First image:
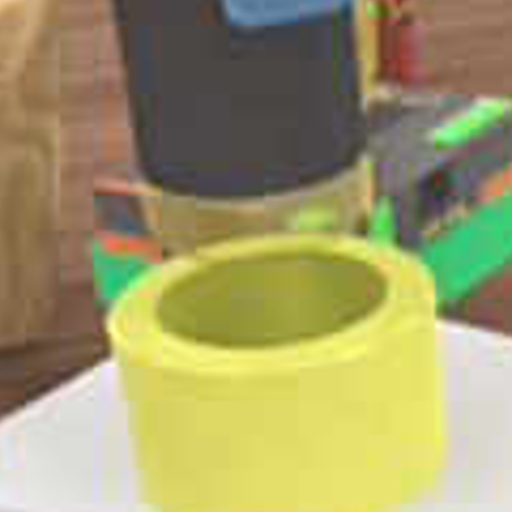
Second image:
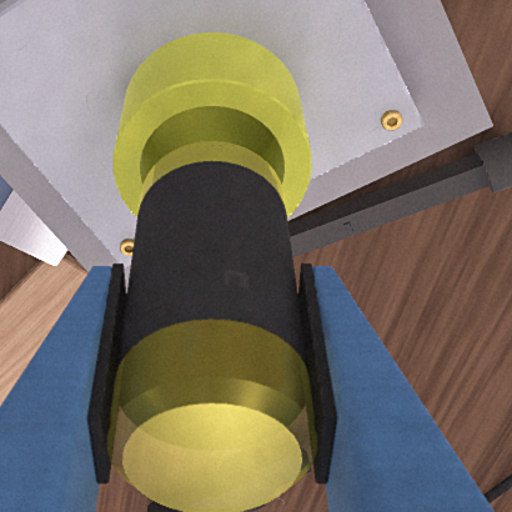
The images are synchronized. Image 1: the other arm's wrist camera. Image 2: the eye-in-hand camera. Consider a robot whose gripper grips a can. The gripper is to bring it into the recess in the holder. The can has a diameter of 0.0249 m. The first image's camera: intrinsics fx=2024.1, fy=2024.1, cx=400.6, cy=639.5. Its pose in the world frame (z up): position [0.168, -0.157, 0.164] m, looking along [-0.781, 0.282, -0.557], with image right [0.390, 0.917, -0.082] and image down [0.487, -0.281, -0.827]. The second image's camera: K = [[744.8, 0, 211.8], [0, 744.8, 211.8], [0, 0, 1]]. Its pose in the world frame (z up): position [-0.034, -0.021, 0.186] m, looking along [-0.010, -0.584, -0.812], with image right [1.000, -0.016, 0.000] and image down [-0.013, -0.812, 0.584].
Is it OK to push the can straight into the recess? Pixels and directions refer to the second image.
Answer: Yes. It's lined up and straight, so guide it straight in.
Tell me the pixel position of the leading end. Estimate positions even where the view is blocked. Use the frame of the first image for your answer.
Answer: (261, 226)
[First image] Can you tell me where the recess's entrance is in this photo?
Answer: (270, 297)
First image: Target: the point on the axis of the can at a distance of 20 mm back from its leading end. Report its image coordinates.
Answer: (238, 48)
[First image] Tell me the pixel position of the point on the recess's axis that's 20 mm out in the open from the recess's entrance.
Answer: (248, 126)
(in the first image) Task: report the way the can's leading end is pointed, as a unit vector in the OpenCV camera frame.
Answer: [0.08, 0.83, 0.56]
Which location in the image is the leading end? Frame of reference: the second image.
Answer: (212, 196)
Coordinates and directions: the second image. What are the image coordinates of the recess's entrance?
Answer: (212, 170)
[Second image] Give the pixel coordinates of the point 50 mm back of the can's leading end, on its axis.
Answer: (212, 430)
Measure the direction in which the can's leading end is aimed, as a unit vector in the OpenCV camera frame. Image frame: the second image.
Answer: [0.00, -0.58, 0.81]
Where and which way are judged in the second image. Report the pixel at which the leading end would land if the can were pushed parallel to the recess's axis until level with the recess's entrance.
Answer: (212, 170)
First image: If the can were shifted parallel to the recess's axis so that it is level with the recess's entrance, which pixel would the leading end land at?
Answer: (270, 297)
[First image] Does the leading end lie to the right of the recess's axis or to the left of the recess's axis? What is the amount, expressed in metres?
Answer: 0.0000 m
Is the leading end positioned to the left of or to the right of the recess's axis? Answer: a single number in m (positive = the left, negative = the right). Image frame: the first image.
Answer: 0.0000
